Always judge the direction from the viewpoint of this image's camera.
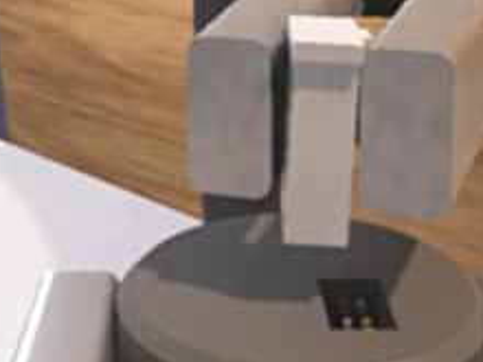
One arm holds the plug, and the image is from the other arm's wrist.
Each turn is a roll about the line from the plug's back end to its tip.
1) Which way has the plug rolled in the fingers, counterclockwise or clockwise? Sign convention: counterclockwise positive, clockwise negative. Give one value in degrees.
16
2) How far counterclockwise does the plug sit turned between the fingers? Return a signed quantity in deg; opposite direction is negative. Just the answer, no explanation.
16
